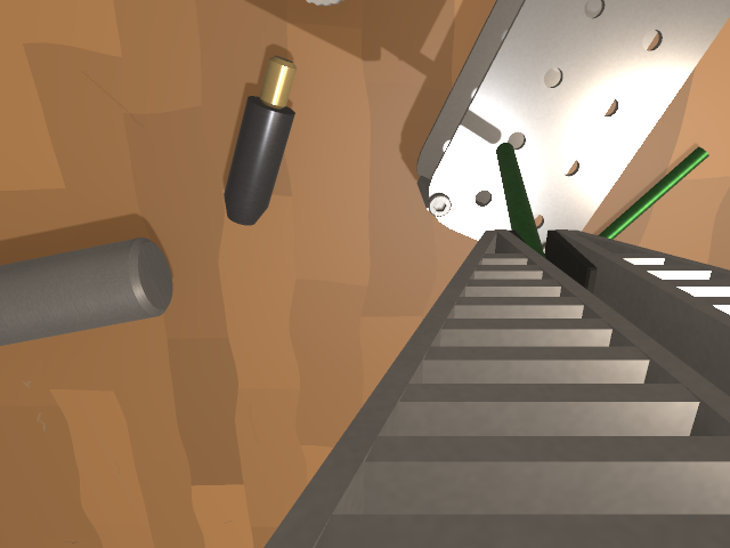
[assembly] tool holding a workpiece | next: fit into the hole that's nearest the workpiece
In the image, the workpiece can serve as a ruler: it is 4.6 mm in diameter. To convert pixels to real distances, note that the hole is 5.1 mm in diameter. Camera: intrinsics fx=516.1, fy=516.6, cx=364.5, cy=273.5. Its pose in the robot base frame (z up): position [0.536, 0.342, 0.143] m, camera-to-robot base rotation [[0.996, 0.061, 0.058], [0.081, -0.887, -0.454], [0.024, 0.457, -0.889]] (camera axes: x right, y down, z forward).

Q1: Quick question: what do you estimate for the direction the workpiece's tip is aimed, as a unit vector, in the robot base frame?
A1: [0.16, 0.10, -0.98]

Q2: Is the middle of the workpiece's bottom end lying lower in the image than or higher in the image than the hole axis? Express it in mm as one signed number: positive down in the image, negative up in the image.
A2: +1

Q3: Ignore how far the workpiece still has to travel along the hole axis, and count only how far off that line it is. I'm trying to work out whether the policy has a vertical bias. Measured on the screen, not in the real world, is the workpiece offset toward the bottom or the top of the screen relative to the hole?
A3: Bottom

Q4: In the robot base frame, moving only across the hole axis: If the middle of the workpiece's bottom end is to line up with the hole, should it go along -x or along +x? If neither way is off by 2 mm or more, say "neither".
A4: +x

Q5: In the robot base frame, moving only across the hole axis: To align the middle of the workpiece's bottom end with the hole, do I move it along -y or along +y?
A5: +y

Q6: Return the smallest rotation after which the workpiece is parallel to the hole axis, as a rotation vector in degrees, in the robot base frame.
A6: [-6, 9, 0]

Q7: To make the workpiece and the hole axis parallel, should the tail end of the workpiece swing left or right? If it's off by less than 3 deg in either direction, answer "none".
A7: Right

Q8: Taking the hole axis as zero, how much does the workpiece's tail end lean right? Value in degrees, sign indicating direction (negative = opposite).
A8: -10

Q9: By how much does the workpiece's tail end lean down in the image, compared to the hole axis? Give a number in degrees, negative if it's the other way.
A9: +5

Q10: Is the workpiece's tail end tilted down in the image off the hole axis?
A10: Yes
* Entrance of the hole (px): (516, 141)
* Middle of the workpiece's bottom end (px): (504, 150)
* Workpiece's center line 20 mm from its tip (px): (511, 179)
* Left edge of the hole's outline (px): (507, 141)
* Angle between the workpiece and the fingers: 13 deg
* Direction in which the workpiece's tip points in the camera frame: [0.15, -0.53, 0.84]
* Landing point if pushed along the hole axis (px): (497, 144)
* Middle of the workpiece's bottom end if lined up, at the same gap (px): (524, 147)
